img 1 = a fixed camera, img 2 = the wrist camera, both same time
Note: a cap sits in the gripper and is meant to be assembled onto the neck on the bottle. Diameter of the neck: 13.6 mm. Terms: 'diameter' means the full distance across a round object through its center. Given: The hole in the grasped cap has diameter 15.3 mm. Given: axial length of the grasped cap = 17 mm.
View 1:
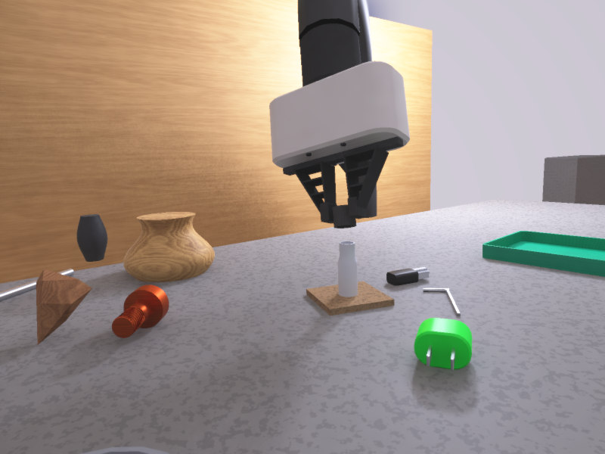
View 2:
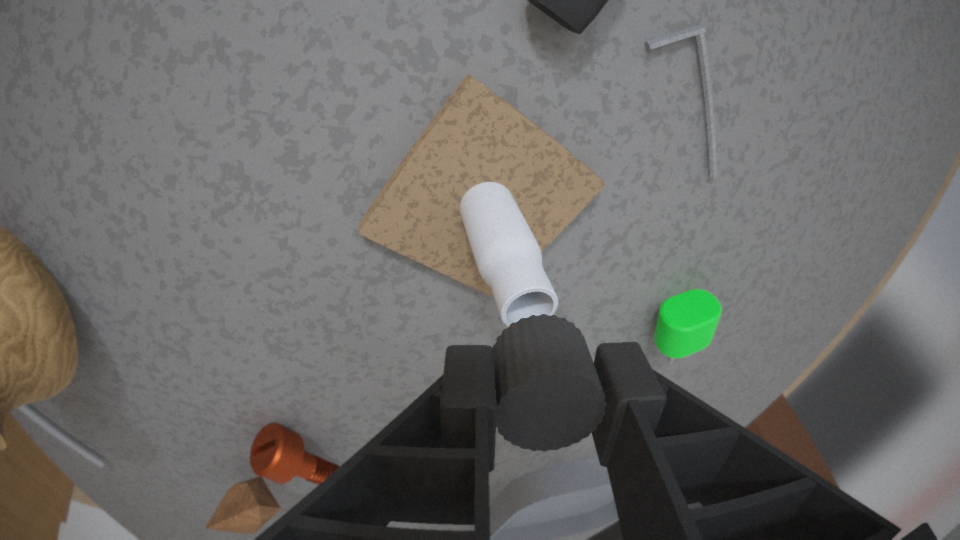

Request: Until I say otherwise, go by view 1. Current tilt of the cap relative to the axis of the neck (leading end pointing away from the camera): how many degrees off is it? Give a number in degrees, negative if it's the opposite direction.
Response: -18

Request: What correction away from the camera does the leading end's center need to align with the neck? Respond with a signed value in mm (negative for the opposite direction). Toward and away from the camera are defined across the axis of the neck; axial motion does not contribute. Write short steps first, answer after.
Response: View 1: leading end at (345, 226), neck at (347, 242)
View 2: leading end at (539, 354), neck at (530, 309)
Let g be the gap along the axis, d the offset away from view 1's camera, and s the offset to the right in view 1
s ≈ -1.4 mm
In view 1 it looks 13.7 mm out along the axis: 0.98 g + 0.2 d = 13.7
In view 2 it looks 9.0 mm out along the axis: 0.76 g - 0.65 d - 0.08 s = 9.0
Solving: g = 13.5 mm, d = 2.2 mm
So: -2.2

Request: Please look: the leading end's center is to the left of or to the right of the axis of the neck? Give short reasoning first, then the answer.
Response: Leading end at (345, 226), neck at (347, 242)
Gap along the axis ≈ 13.6 mm
Pushed straight on, it lands at (345, 242)
Its miss has a component of 1.7 px to the left
Scale that way ≈ 1.17 px/mm
Offset = 1.7 / 1.17 = 1.5 mm
So: Left
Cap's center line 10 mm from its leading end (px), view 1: (344, 215)
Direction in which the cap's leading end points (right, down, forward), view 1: [0.06, 0.98, -0.16]
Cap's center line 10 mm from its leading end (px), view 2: (545, 387)
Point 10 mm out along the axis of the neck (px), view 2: (543, 343)
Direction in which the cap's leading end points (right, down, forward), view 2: [0.00, -0.43, 0.90]
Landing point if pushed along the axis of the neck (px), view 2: (521, 307)
